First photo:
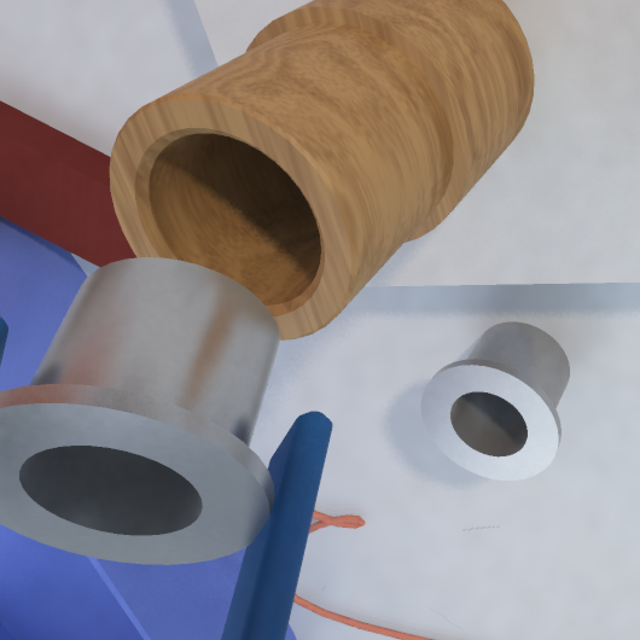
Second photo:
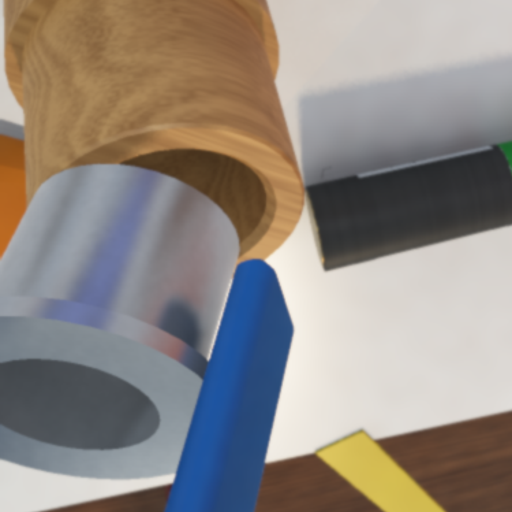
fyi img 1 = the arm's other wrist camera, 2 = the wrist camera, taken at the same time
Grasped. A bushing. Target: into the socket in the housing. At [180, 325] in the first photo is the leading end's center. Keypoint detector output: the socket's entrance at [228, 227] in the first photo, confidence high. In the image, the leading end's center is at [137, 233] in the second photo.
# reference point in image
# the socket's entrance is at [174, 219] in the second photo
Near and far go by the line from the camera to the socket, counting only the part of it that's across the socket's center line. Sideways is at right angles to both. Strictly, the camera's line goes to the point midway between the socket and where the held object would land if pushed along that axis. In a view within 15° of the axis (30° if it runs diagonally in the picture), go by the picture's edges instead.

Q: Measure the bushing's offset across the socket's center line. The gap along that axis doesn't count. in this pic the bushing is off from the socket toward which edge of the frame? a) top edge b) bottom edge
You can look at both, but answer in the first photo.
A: b
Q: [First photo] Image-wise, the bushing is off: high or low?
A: Low
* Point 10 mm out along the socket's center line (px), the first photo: [171, 271]
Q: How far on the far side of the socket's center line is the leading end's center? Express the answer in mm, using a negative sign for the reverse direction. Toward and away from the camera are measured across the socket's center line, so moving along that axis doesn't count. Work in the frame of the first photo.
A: 7.5
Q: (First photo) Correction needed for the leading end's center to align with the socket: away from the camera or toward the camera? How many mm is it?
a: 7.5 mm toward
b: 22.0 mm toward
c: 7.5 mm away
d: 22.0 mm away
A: a
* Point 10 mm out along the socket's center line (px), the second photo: [185, 284]
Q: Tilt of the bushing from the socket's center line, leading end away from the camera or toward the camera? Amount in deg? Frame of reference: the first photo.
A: Away, 3 degrees
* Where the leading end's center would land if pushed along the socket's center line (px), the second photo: [130, 179]
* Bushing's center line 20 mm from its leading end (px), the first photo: [116, 483]
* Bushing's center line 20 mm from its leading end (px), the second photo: [72, 397]
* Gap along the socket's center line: 8.0 mm
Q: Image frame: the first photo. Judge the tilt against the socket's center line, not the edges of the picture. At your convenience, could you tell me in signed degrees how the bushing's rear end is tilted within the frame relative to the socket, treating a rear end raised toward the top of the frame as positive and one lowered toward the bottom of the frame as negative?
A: -21°
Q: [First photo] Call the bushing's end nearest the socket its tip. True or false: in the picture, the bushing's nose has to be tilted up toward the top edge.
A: False
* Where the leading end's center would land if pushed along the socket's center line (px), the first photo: [223, 288]
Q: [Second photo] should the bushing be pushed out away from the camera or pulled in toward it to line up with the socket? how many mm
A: pushed out away from the camera, 8.0 mm
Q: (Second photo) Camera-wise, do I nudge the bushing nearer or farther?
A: farther
